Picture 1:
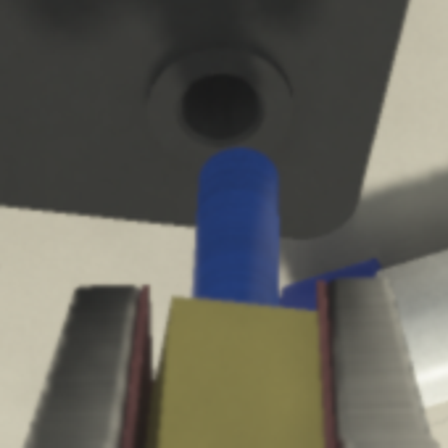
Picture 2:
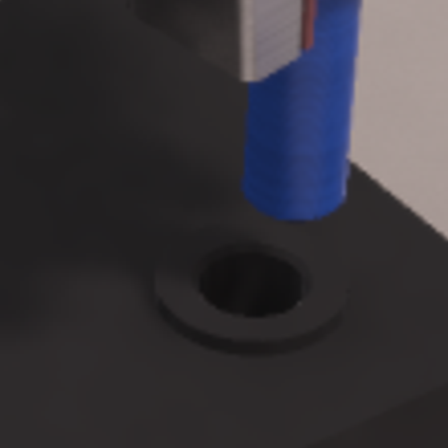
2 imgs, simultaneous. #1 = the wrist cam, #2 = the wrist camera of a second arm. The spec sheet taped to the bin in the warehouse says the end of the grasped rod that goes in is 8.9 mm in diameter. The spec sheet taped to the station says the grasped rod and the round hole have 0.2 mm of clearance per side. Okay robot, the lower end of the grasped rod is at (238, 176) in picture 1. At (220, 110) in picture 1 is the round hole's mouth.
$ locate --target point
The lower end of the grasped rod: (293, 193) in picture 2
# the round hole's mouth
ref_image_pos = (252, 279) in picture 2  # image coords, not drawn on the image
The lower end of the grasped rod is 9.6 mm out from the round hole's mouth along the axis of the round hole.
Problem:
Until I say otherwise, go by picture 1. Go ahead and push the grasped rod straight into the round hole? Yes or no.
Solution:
No. Shift the grasped rod 2.3 mm to the left and 2.2 mm nearer to the camera. Then slide it straight in.
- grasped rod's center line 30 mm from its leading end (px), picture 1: (232, 386)
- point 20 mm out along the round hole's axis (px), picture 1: (216, 221)
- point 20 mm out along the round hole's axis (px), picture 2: (261, 95)
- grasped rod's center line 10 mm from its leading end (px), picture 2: (300, 101)
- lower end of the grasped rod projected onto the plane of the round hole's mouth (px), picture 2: (288, 280)
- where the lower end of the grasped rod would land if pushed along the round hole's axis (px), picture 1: (239, 125)
